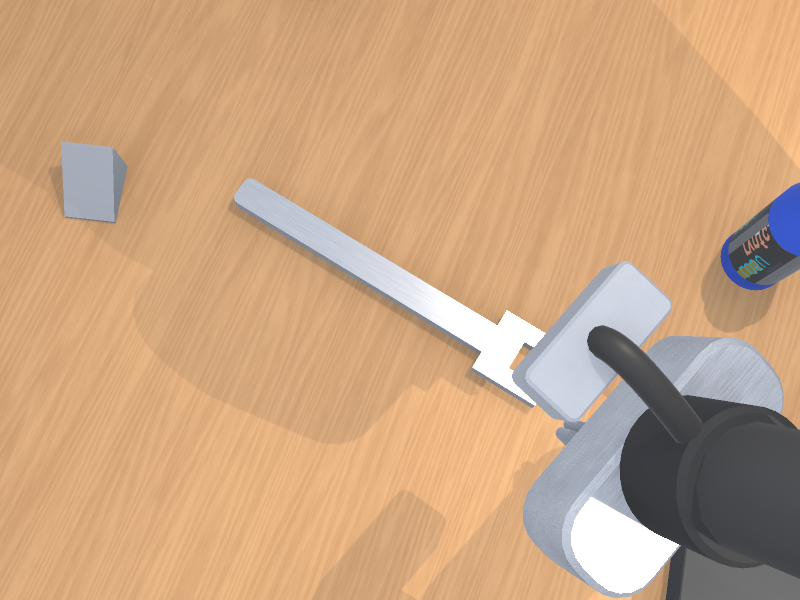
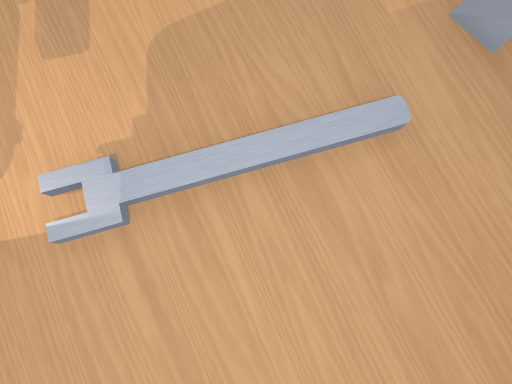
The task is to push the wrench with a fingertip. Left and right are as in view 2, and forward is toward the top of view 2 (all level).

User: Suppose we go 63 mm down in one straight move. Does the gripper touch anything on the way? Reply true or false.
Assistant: true
